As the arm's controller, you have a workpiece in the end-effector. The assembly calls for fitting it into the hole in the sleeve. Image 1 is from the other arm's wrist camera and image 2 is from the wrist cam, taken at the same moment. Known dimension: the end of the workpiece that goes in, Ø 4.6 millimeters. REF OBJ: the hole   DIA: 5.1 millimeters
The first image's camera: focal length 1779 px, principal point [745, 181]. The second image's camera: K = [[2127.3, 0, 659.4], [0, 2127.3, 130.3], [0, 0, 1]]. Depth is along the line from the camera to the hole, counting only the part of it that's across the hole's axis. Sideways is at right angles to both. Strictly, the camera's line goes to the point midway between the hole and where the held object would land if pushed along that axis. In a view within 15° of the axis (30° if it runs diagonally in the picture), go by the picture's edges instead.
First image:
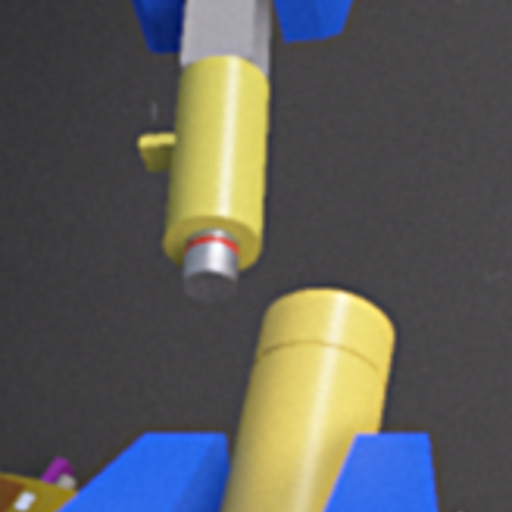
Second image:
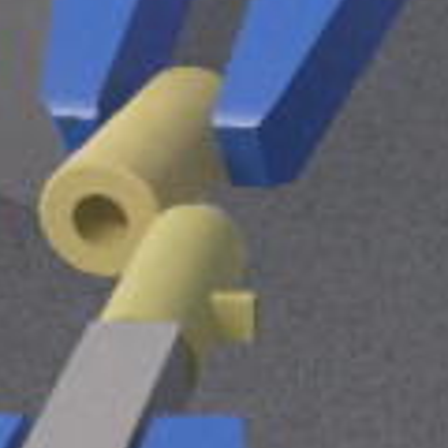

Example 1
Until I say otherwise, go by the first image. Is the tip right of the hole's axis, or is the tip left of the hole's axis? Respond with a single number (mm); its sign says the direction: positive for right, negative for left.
-11

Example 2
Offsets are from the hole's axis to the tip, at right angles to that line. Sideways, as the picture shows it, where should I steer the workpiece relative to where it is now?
Further right

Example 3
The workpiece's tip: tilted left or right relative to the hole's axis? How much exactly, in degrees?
8 degrees right
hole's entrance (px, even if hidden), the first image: [329, 327]
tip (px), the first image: [209, 286]
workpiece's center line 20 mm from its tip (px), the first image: [221, 122]
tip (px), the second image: [206, 227]
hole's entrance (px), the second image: [100, 221]
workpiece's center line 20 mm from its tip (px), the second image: [154, 336]
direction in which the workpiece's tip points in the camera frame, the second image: [-0.01, -0.36, 0.93]
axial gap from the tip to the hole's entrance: 3 mm
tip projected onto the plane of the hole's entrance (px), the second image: [219, 212]
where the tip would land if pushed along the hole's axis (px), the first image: [201, 316]

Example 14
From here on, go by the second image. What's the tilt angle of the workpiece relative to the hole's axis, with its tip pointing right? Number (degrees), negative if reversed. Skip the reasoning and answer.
-6

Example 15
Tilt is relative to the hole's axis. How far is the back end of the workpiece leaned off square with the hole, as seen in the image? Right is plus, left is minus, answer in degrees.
6°
